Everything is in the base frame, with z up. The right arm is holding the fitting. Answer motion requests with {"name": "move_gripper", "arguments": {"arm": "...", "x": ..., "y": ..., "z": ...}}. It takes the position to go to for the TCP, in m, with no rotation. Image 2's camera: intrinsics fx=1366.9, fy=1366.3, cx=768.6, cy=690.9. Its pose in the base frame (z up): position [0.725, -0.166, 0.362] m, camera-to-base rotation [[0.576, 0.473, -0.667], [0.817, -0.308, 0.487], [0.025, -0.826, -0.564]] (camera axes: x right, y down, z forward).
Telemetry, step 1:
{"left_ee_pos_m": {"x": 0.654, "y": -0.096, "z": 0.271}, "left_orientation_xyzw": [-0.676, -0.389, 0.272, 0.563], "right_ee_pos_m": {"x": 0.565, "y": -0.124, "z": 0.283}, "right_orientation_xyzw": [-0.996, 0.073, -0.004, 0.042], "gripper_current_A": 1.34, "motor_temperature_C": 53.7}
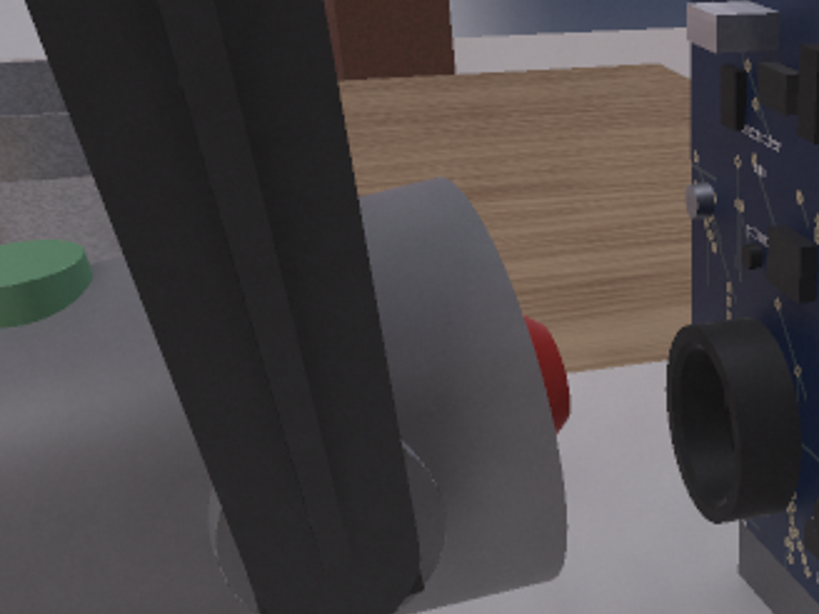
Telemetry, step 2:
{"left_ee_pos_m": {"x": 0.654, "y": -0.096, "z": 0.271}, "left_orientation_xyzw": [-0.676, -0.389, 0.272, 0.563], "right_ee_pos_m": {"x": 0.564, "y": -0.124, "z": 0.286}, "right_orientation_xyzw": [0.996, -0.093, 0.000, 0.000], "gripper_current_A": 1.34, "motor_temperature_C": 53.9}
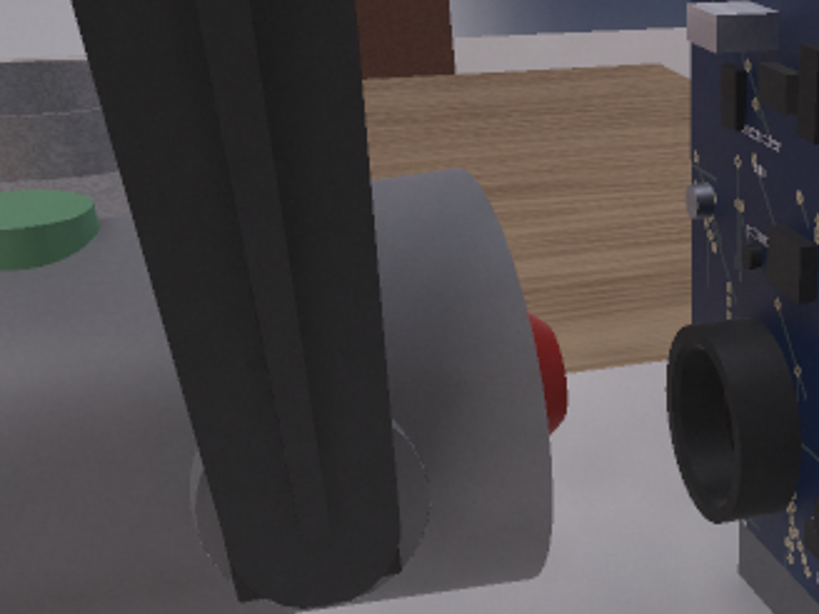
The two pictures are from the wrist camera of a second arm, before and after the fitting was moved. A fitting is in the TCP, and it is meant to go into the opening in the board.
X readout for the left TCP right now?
0.654
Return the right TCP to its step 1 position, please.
{"name": "move_gripper", "arguments": {"arm": "right", "x": 0.565, "y": -0.124, "z": 0.283}}
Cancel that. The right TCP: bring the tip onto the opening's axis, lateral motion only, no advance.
{"name": "move_gripper", "arguments": {"arm": "right", "x": 0.557, "y": -0.123, "z": 0.272}}
